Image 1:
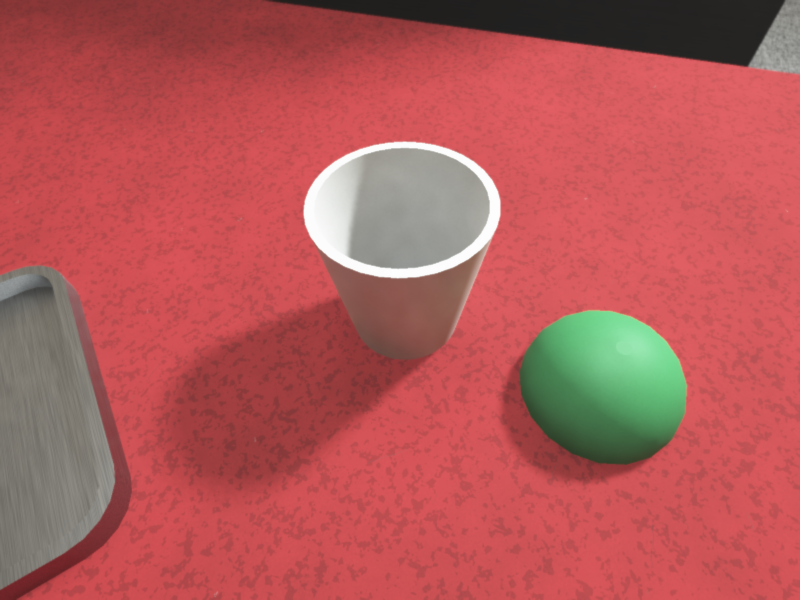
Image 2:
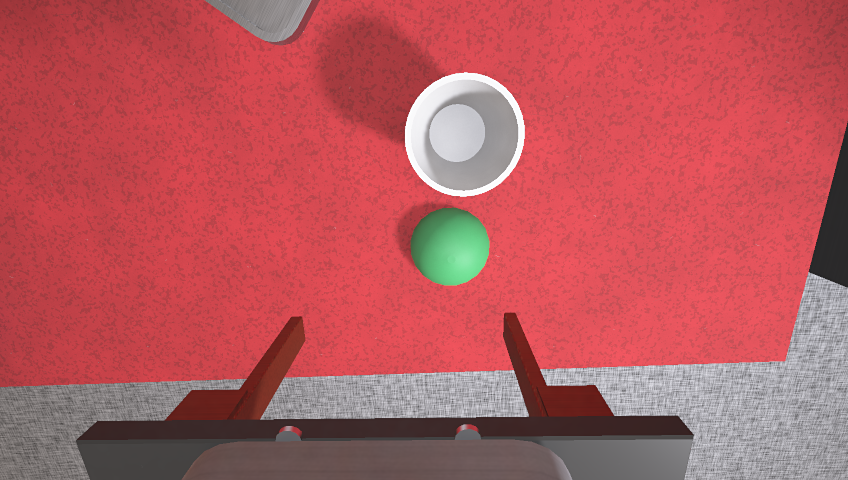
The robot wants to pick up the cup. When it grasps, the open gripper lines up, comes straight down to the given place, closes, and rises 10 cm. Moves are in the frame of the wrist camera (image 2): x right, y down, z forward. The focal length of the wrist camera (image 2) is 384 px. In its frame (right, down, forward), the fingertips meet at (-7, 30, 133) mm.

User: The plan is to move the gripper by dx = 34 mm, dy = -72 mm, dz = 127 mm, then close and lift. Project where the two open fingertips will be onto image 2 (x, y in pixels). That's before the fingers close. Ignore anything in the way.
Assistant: (413, 179) and (515, 177)

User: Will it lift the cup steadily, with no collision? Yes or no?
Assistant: No
